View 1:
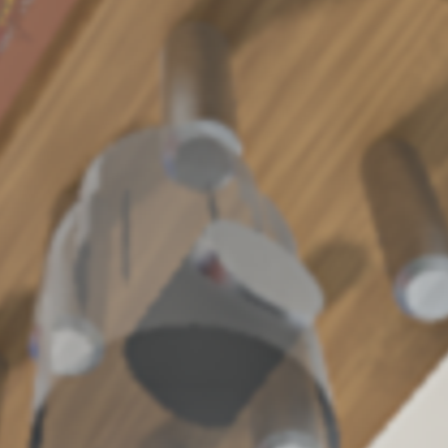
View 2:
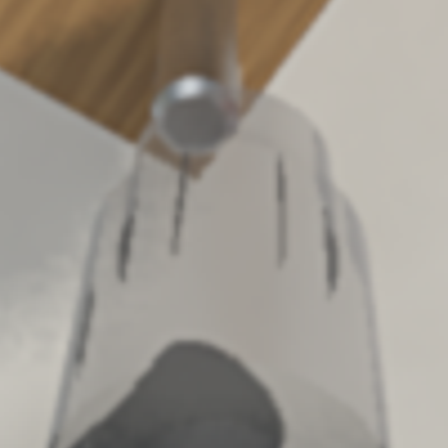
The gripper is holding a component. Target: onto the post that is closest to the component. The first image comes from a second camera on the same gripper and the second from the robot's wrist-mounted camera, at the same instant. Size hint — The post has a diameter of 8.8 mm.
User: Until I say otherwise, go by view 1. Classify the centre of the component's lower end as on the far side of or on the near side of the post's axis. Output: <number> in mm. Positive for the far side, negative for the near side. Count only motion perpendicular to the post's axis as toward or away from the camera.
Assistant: +0.2

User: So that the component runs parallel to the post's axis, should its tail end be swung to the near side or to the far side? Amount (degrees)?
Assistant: 0.5° to the far side

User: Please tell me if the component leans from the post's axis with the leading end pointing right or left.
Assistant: Left

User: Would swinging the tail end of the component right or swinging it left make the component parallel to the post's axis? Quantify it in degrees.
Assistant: 1.6° left
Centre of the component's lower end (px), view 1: (169, 206)
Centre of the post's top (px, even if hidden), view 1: (202, 162)
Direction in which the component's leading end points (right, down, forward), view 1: [-0.05, -0.44, 0.90]
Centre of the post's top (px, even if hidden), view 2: (195, 123)
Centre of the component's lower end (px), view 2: (232, 173)
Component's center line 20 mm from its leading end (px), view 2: (226, 307)
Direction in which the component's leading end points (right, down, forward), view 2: [0.04, -0.37, 0.93]
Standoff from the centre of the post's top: 9.8 mm
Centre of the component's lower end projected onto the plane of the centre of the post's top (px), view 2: (231, 121)
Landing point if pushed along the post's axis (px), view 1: (169, 164)
